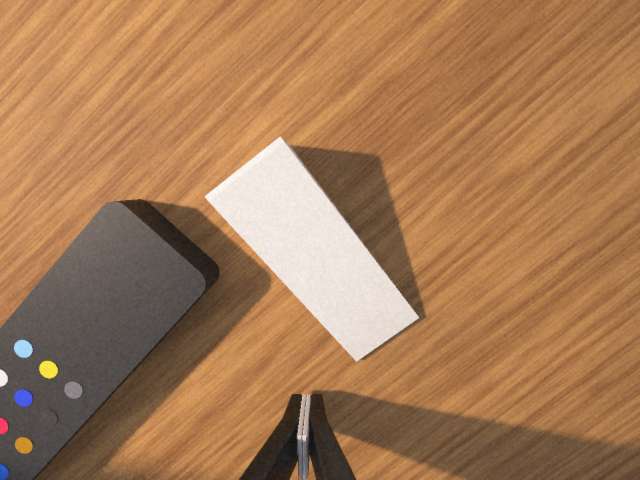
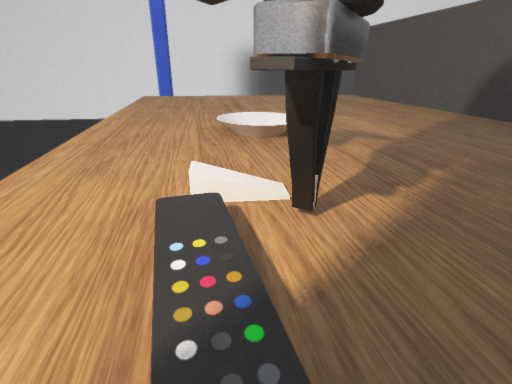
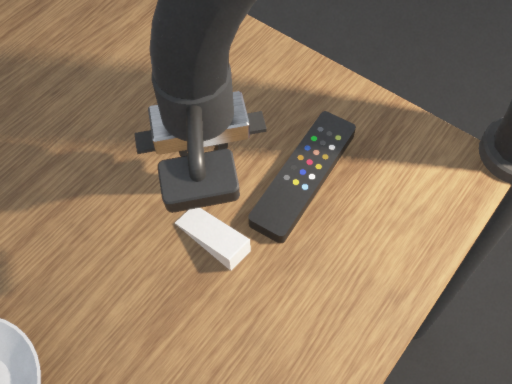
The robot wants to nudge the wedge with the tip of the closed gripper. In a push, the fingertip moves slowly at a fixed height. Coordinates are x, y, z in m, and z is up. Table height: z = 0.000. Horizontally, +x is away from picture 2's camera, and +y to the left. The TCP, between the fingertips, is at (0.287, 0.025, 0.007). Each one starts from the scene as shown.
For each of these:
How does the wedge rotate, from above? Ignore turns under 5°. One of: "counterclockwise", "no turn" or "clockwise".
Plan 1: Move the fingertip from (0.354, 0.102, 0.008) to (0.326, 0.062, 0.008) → clockwise
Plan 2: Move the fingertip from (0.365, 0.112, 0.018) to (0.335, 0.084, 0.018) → clockwise
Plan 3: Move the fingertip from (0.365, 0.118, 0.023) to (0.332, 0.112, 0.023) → counterclockwise
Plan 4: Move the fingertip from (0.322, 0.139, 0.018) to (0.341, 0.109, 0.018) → clockwise
